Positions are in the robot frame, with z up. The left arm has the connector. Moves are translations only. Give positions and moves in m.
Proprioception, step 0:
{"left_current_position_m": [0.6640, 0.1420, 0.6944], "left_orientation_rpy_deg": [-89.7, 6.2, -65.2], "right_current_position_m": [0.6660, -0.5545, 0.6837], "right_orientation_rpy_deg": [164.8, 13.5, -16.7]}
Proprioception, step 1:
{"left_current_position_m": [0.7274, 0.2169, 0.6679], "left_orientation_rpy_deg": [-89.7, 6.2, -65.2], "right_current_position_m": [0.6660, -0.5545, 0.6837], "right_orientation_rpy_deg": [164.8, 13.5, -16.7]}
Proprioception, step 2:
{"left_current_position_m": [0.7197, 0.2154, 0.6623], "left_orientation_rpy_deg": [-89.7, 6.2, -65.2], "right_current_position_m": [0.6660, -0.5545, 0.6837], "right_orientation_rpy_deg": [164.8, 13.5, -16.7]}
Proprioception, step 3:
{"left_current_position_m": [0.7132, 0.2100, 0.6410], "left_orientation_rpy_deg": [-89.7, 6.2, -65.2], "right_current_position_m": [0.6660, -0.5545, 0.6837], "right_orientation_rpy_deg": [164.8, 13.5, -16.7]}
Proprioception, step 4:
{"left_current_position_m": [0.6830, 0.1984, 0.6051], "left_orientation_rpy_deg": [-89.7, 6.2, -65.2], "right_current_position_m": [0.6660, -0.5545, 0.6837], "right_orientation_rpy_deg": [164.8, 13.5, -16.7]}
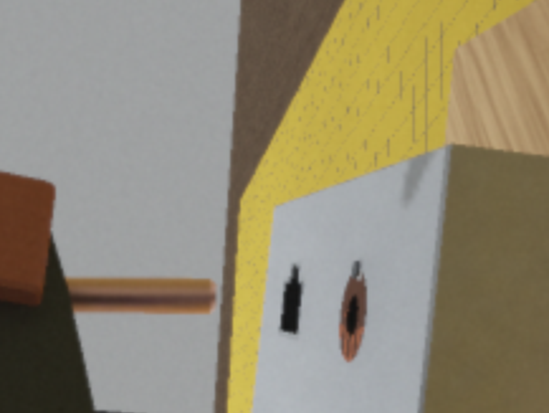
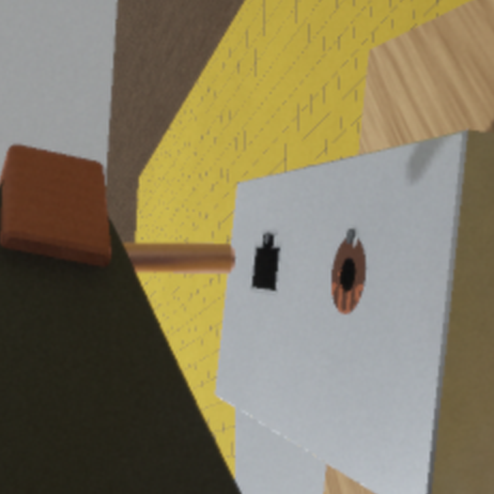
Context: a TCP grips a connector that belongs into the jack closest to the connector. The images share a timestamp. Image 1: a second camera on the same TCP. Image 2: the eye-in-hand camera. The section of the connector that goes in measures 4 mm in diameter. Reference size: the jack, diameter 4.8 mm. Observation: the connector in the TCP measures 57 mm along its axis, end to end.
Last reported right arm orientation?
[164.8, 13.5, -16.7]
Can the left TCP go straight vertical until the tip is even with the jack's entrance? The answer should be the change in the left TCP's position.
[0.0000, 0.0000, -0.0157]
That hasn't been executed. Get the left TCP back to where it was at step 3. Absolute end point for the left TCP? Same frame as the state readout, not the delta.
[0.7132, 0.2100, 0.6410]
